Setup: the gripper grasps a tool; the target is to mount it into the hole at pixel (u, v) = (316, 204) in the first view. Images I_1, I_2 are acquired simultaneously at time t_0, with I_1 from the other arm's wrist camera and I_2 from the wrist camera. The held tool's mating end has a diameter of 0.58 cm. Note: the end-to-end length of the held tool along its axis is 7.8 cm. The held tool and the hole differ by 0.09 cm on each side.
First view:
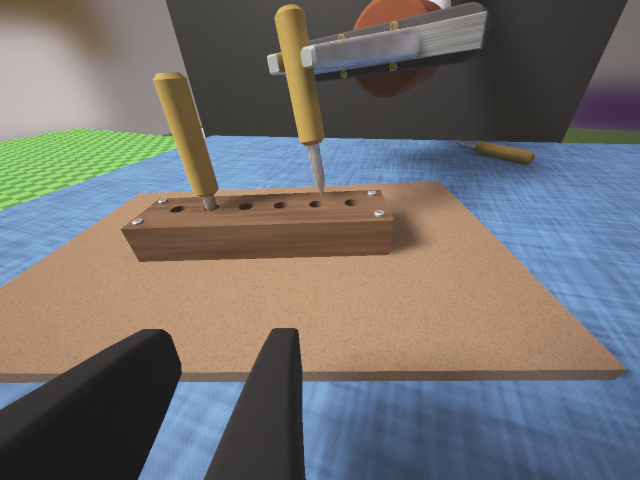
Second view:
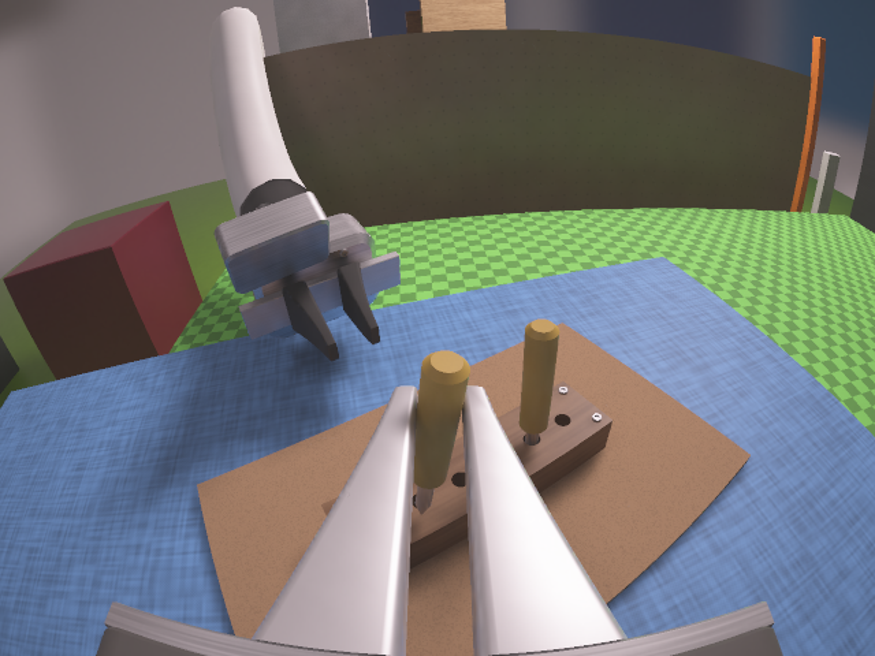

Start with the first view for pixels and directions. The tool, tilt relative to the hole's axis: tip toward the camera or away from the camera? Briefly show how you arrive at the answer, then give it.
If it were straight, the tool would be seen about 66° from end-on
It's seen about 74° from end-on
Its top leans 74 - 66 = 8° away from the camera, so its tip points toward the camera
So: Toward
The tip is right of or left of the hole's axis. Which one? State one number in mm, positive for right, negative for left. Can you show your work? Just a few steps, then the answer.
Tip at (322,196), hole at (316,204)
Gap along the axis ≈ 1.4 mm
Pushed straight in, it lands at (322,198)
Its miss has a component of 6.7 px right
Scale that way ≈ 1.89 px/mm
Offset = 6.7 / 1.89 = 3.5 mm
So: 3.5
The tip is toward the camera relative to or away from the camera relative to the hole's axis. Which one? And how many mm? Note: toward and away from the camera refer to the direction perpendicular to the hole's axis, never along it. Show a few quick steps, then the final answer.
The first view: tip at (322,196), hole at (316,204)
The second view: tip at (421,513), hole at (421,500)
Let g be the gap along the axis, d the offset away from the first view's camera, and s the offset to the right in the first view
s ≈ 3.5 mm
In the first view it looks 3.9 mm out along the axis: 0.9 g + 0.44 d - 0.01 s = 3.9
In the second view it looks -5.1 mm out along the axis: 0.55 g - 0.77 d - 0.33 s = -5.1
Solving: g = 1.4 mm, d = 6.1 mm
So: Away, 6.1 mm
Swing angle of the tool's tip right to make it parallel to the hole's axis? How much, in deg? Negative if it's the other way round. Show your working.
Tip at (322,196)
50 mm back along its center line: (303,89)
If it were straight, that would be at (317,87)
The difference has a component of 14.4 px left
At about 2.29 px/mm, that's 14.4 / 2.29 = 6.3 mm
Its top leans asin(6.3 / 50) = 7° that way, so its tip points right
So: -7
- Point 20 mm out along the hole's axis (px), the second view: (415,470)
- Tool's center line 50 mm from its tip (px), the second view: (435,433)
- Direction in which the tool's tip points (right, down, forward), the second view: [-0.11, 0.78, 0.61]
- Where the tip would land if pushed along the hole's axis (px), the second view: (421,515)
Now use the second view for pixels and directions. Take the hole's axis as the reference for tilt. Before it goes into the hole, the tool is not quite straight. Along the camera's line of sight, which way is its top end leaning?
Toward the camera
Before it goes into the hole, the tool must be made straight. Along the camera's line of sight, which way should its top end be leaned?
Away from the camera
